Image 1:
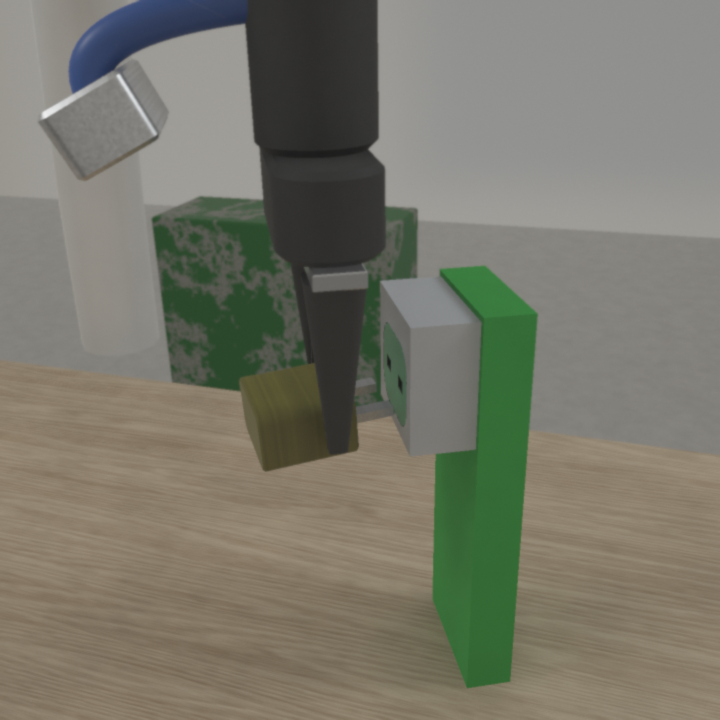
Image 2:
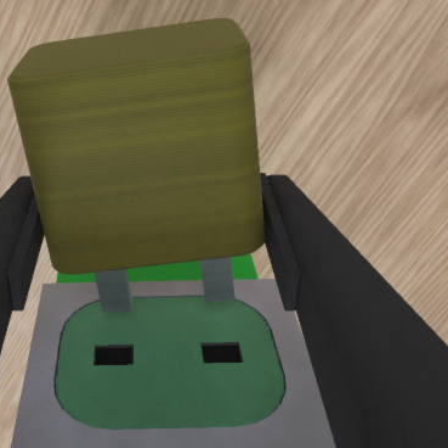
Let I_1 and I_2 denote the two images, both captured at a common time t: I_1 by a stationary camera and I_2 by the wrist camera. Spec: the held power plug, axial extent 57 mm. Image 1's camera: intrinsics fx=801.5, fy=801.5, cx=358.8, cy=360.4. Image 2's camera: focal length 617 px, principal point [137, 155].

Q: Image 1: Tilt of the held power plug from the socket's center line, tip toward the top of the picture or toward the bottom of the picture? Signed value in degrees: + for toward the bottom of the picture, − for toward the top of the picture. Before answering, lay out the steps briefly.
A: Tip at [383, 395]
50 mm back along its center line: [266, 420]
If it were straight, that would be at [264, 407]
The difference has a component of 13.2 px toward the bottom of the picture
At about 2.45 px/mm, that's 13.2 / 2.45 = 5.4 mm
Its rear end leans asin(5.4 / 50) = 6° that way, so its tip points toward the top of the picture
So: -6
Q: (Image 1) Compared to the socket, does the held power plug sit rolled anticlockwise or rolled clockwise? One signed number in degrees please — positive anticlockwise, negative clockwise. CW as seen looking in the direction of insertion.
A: -2
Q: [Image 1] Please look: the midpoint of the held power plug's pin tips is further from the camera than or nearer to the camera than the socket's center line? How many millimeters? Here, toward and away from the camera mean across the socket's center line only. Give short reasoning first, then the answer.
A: Image 1: tip at [383, 395], socket at [394, 373]
Image 2: tip at [168, 302], socket at [167, 353]
Let g be the gap along the axis, d the offset away from image 1's camera, and s the offset downward in image 1
s ≈ 8.8 mm
In image 1 it looks 5.5 mm out along the axis: 0.98 g + 0.19 d = 5.5
In image 2 it looks 0.1 mm across the axis (right is positive): 0.87 d - 0.49 s = 0.1
Solving: g = 4.6 mm, d = 5.1 mm
So: further, 5.1 mm
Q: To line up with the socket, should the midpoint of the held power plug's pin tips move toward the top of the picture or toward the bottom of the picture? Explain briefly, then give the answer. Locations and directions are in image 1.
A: Tip at [383, 395], socket at [394, 373]
Gap along the axis ≈ 4.6 mm
Pushed straight in, it lands at [394, 394]
Its miss has a component of 21.1 px toward the bottom of the picture
Scale that way ≈ 2.39 px/mm
Offset = 21.1 / 2.39 = 8.8 mm
So: up
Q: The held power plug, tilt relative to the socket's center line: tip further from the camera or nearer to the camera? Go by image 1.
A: further
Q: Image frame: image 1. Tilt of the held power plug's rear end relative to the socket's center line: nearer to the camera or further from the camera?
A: nearer
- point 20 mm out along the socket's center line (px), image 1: [346, 377]
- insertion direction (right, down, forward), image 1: [0.98, -0.09, 0.15]
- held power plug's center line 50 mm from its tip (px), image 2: [133, 80]
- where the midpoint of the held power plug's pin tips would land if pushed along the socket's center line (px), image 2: [168, 319]
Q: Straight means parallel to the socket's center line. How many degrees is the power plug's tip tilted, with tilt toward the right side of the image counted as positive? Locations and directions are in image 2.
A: 8°
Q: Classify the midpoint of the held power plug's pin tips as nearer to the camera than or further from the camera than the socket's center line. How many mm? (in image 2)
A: further, 10.2 mm
